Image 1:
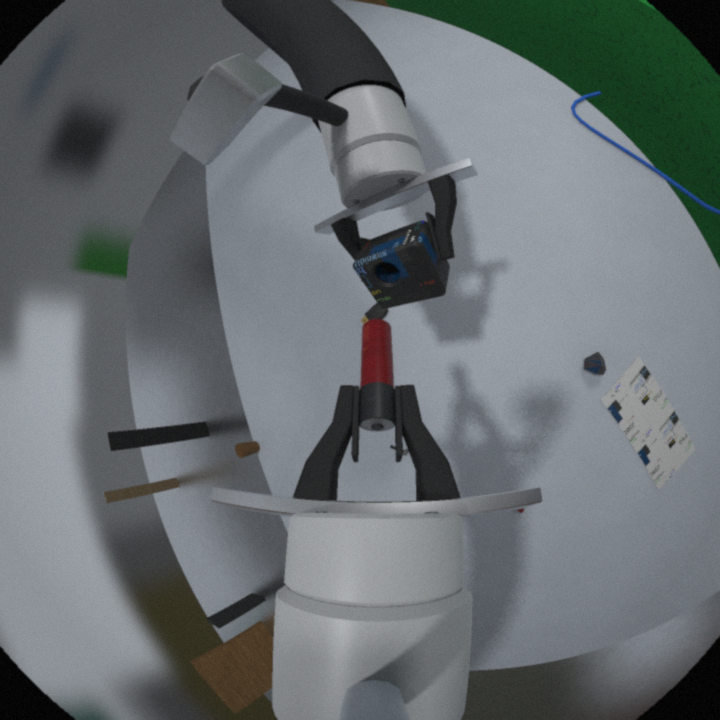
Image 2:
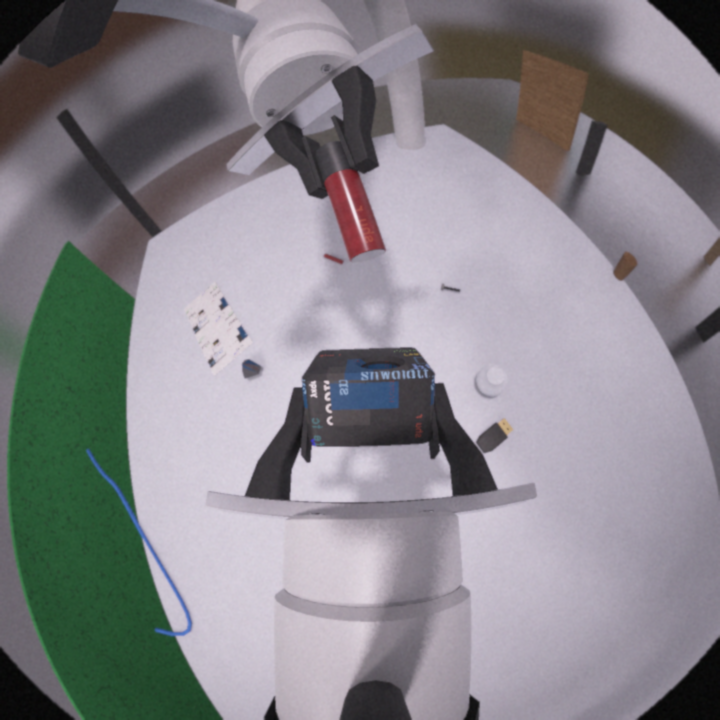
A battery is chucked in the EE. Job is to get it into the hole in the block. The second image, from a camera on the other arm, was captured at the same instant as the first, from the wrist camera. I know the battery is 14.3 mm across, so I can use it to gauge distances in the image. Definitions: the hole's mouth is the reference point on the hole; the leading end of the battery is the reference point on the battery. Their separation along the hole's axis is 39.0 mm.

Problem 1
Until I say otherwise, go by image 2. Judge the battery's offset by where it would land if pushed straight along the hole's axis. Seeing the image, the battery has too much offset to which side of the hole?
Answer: The left
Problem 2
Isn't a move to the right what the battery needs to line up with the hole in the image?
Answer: Yes
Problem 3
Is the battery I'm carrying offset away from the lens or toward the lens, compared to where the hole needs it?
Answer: It's offset away from the lens.
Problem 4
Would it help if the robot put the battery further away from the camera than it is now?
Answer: No
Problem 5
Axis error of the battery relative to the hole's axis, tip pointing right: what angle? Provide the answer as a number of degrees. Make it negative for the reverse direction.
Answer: 15
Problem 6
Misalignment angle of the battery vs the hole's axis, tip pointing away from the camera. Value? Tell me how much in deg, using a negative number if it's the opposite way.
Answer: -8
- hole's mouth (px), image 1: [386, 274]
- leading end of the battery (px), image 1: [376, 328]
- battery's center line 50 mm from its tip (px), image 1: [377, 425]
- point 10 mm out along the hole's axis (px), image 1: [381, 285]
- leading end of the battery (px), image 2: [368, 256]
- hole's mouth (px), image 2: [380, 362]
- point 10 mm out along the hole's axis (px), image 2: [379, 335]
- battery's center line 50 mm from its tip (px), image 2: [331, 151]
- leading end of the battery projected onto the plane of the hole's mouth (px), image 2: [371, 358]
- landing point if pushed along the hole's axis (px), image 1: [395, 280]
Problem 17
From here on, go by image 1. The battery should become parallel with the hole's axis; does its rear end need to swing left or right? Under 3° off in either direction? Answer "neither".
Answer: left
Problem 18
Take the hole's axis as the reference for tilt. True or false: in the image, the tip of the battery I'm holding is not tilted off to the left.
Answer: False
